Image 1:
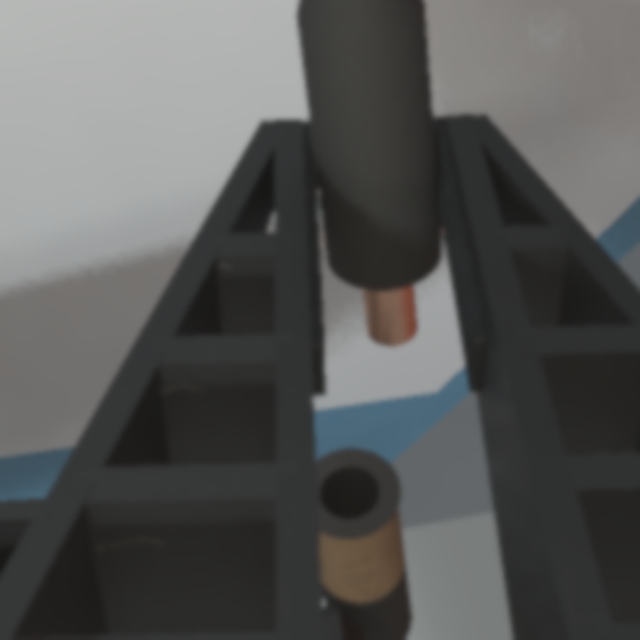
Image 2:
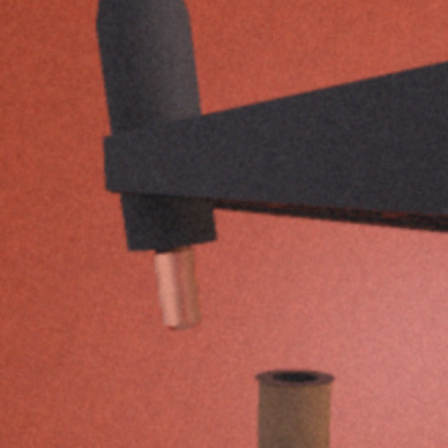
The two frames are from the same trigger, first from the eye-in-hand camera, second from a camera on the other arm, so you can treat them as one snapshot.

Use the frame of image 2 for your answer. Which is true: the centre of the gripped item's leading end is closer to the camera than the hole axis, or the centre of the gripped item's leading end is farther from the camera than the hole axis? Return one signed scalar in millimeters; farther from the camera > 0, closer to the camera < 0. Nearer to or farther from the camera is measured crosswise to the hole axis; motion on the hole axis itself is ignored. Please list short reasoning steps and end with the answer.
Image 2: tip at [183, 327], hole at [294, 377]
Image 1: tip at [392, 334], hole at [349, 492]
Let g be the gap along the axis, d the offset away from image 2's camera, and s the offset to the right in image 2
s ≈ -14.6 mm
In image 2 it looks 6.4 mm out along the axis: 0.98 g + 0.21 d + 0.01 s = 6.4
In image 1 it looks 7.2 mm across the axis (right is positive): 1.0 d - 0.01 s = 7.2
Solving: g = 5.2 mm, d = 7.1 mm
=> 7.1
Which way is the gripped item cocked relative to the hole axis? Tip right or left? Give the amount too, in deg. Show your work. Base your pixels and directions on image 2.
Tip at [183, 327]
30 mm back along its center line: [152, 96]
If it were straight, that would be at [182, 94]
The difference has a component of 30.5 px left
At about 7.85 px/mm, that's 30.5 / 7.85 = 3.9 mm
Its back end leans asin(3.9 / 30) = 7° that way, so its tip points right
=> 7 degrees right
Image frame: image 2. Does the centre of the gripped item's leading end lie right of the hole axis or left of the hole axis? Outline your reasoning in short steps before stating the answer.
Tip at [183, 327], hole at [294, 377]
Gap along the axis ≈ 5.2 mm
Pushed straight in, it lands at [183, 365]
Its miss has a component of 111.0 px left
Scale that way ≈ 7.6 px/mm
Offset = 111.0 / 7.6 = 14.6 mm
=> left
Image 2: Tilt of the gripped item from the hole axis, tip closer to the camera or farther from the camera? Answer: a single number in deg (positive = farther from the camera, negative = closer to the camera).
-1
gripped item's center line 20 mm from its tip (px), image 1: [377, 181]
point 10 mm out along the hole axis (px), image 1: [339, 430]
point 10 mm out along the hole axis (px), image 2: [296, 300]
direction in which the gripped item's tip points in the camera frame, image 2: [0.12, 0.97, 0.21]
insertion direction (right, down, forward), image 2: [-0.01, 0.97, 0.23]
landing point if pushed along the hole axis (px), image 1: [396, 365]
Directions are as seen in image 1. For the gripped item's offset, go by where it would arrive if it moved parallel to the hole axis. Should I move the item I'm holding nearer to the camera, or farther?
I should move it nearer.
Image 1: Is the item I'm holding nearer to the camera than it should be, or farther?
It's farther than it should be.
